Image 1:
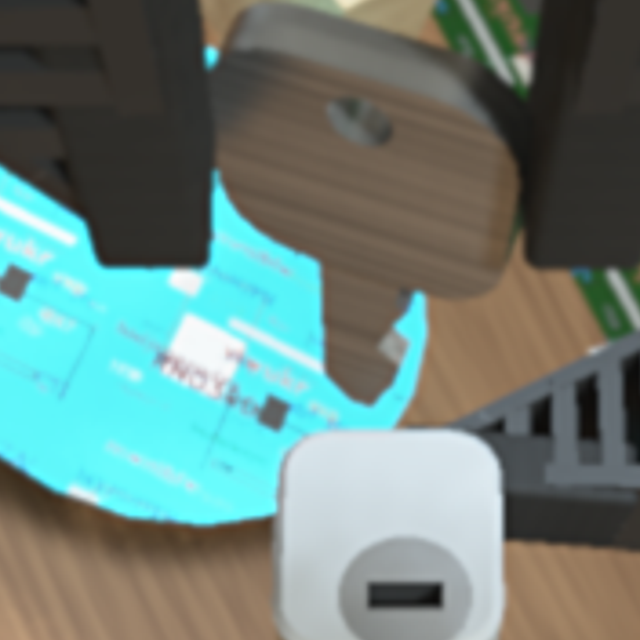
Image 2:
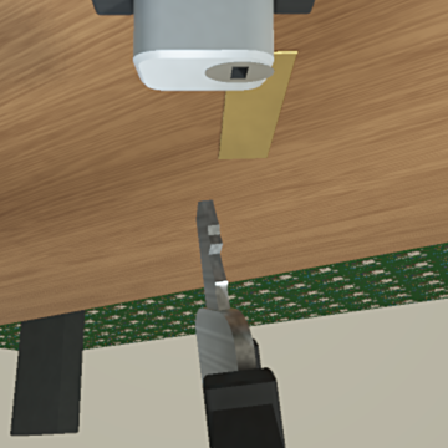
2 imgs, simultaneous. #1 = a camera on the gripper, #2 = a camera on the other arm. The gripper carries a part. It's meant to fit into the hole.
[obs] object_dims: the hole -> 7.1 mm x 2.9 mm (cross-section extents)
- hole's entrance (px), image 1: (405, 595)
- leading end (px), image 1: (366, 393)
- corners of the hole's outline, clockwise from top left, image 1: (366, 581), (443, 581), (443, 610), (366, 609)
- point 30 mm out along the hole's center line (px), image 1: (412, 404)
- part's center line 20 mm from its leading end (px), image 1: (368, 247)
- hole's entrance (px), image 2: (239, 72)
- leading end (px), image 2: (205, 200)
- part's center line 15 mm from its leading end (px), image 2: (215, 284)
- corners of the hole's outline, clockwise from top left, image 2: (232, 66), (249, 66), (245, 78), (230, 78)
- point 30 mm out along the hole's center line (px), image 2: (240, 241)
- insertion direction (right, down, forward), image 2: [0.00, -1.00, 0.09]
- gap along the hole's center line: 23 mm
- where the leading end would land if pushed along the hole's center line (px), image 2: (205, 78)
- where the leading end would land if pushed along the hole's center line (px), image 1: (367, 537)
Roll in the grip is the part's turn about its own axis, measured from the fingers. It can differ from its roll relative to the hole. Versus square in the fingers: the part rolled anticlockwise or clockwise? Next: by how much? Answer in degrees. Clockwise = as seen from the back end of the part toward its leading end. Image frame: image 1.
clockwise, 20°
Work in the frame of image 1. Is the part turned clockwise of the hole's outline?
Yes.
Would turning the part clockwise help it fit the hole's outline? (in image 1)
No.
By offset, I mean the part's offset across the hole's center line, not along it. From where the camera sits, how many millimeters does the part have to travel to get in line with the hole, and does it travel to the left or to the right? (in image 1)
4 mm, to the right
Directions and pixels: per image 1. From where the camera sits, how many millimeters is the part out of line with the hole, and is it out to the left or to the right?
4 mm, to the left
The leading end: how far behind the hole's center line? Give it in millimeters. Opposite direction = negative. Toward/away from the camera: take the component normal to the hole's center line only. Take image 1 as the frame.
6
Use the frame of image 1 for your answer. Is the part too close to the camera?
No.
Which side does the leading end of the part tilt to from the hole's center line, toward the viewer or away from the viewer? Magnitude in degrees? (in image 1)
away, 7°
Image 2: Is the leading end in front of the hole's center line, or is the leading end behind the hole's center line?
behind
